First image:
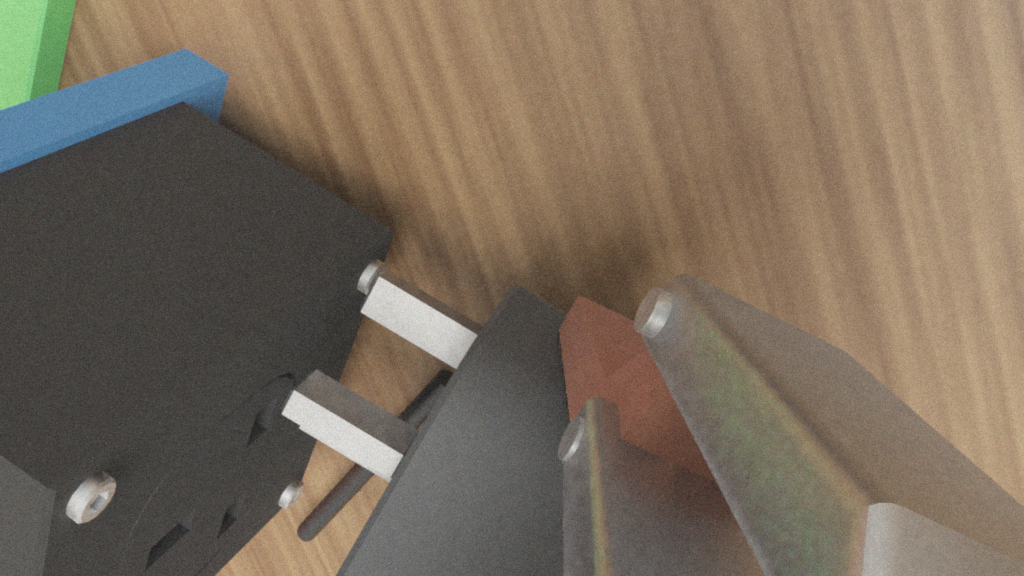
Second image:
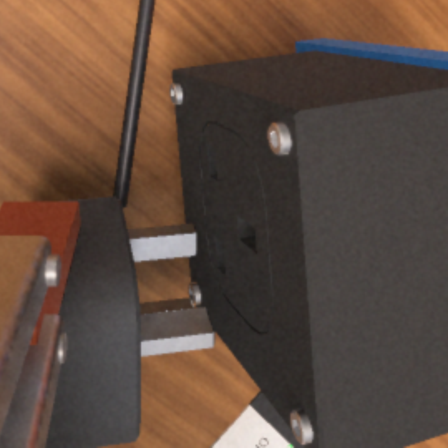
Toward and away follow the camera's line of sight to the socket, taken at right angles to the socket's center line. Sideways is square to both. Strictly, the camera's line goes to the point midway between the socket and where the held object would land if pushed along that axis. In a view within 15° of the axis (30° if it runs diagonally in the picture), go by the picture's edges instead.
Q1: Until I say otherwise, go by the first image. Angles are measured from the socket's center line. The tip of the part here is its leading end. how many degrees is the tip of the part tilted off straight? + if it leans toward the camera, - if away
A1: +7°
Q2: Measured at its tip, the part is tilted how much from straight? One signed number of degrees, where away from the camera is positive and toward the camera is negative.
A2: -7°
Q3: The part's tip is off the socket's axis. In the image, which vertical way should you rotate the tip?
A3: Up
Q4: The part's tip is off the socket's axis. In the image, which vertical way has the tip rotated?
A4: Down
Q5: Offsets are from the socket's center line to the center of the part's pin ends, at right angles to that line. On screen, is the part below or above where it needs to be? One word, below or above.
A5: above
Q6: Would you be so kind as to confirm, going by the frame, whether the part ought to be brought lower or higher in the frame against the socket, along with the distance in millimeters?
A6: Lower, 24 mm
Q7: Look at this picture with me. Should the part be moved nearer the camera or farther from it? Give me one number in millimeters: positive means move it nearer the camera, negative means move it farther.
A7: -9 mm
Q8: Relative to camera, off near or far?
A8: Near
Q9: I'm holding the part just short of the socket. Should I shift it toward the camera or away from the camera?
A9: I should shift it away from the camera.
